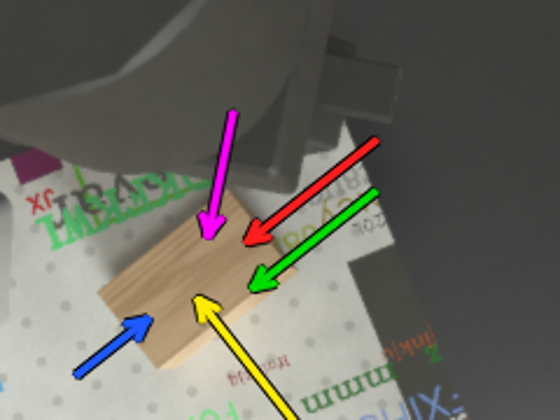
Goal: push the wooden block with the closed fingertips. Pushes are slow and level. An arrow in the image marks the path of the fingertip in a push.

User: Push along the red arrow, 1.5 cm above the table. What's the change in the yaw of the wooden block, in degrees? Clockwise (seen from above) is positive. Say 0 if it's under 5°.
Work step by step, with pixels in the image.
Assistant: The push goes from (375, 140) to (248, 241).
In the image, it goes mostly left.
The center of mass is at (201, 281). Projected to the push's height, it's at (197, 280).
The push's line passes through the center of mass.
Pushing left, through the center of mass, slides it with almost no turn.
Answer: 0
